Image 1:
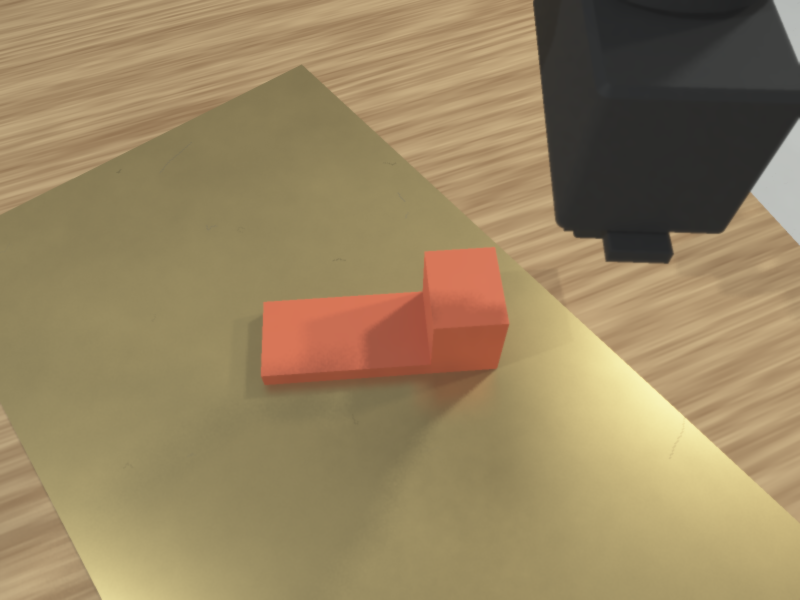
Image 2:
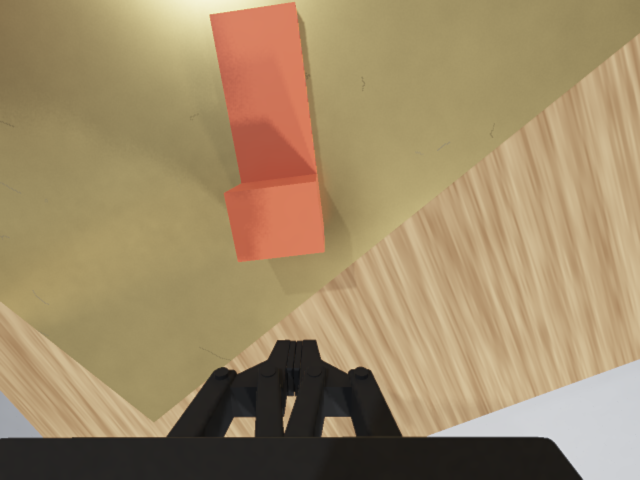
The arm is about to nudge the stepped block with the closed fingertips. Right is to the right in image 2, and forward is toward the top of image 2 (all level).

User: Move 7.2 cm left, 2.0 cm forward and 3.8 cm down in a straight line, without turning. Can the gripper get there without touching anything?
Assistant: Yes.
